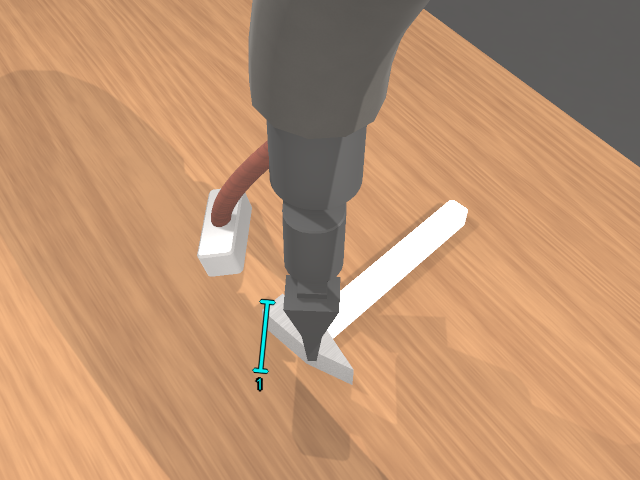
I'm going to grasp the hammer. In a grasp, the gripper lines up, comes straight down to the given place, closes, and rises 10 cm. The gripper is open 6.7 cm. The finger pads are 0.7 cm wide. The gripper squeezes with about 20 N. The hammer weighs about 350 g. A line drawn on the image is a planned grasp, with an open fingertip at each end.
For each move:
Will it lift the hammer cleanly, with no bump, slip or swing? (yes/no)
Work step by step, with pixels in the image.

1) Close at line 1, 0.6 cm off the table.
Open fingertips: (260, 370) and (267, 302)
Way in: clear.
The fingers overlap it by 1.7 cm from their tips.
They meet a corner or a slope.
That's too steep for friction to hold.
Answer: no
